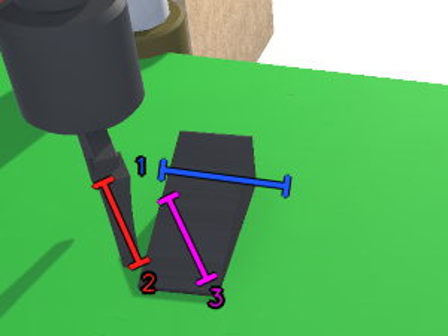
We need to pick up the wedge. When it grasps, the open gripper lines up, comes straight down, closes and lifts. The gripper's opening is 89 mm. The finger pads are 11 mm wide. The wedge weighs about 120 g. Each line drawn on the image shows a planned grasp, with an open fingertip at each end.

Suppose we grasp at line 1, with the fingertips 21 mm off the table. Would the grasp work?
Yes
